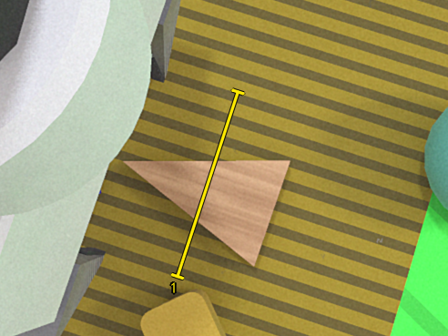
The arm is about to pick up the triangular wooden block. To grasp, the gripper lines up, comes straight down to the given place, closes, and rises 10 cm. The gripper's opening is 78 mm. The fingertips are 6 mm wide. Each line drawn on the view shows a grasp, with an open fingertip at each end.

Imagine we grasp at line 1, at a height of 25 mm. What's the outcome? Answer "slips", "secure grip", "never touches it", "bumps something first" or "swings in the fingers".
never touches it
